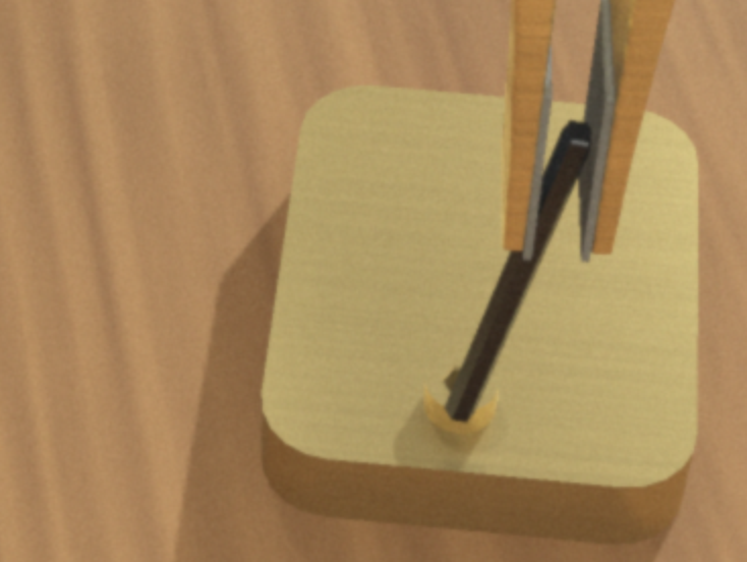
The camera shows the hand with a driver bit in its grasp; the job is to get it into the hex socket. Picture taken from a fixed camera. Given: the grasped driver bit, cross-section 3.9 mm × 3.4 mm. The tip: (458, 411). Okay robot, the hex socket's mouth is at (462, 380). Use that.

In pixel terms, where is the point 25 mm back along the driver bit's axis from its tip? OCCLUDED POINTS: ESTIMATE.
(512, 287)

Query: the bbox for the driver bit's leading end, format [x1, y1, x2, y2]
[444, 399, 473, 423]

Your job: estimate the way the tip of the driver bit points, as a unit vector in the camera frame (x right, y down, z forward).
[-0.20, 0.63, 0.75]

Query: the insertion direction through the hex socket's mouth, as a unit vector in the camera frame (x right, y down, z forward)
[-0.02, 0.66, 0.75]

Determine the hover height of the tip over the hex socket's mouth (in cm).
0.19 cm

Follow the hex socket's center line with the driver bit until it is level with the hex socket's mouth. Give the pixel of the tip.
(457, 420)

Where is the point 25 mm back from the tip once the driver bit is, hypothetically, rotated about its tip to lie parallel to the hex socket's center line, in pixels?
(472, 281)

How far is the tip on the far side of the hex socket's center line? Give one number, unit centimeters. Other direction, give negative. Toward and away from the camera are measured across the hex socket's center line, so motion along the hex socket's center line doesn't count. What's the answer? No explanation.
-0.62

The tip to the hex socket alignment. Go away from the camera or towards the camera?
away

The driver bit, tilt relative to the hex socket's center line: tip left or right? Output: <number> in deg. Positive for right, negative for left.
-11

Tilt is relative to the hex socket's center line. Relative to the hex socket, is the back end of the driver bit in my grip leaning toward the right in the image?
Yes
